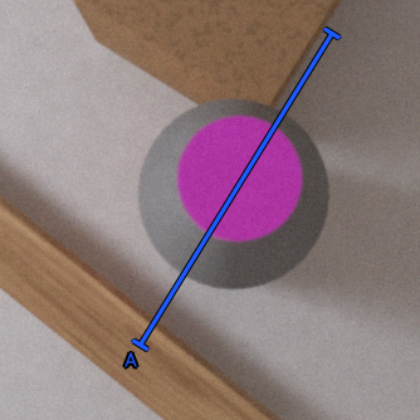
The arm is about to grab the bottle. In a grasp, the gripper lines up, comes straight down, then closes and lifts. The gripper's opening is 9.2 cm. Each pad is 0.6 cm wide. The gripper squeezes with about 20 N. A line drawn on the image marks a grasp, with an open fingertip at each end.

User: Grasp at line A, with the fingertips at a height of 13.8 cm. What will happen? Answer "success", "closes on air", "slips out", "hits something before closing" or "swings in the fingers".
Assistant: success
